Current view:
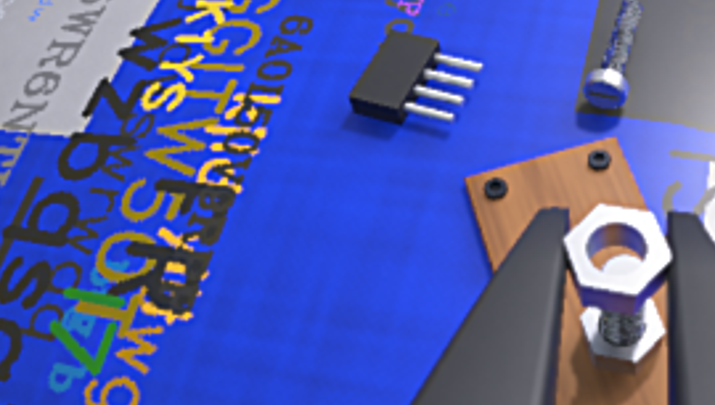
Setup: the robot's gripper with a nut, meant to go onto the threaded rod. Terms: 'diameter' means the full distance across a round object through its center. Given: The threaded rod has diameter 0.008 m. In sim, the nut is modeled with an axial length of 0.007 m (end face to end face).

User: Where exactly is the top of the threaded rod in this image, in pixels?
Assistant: (625, 275)

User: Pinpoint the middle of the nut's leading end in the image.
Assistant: (616, 272)

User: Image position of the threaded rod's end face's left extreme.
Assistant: (600, 274)

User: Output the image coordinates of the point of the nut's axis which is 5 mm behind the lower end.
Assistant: (616, 254)

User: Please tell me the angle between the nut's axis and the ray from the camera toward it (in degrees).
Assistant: 29°

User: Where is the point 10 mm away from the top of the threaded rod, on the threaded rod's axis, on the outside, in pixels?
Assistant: (626, 243)

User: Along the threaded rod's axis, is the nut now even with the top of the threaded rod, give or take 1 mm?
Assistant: no

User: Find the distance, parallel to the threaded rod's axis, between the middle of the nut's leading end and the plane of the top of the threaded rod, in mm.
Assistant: 10.3 mm

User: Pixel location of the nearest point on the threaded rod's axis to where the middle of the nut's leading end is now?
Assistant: (626, 242)

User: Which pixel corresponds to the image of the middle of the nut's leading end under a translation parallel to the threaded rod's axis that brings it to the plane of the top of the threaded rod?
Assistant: (615, 304)

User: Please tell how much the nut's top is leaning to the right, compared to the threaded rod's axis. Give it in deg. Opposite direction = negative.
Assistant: 0

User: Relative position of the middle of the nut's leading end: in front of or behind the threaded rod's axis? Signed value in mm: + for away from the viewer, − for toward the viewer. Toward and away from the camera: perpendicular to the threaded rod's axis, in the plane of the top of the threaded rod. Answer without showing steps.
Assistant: -5.1
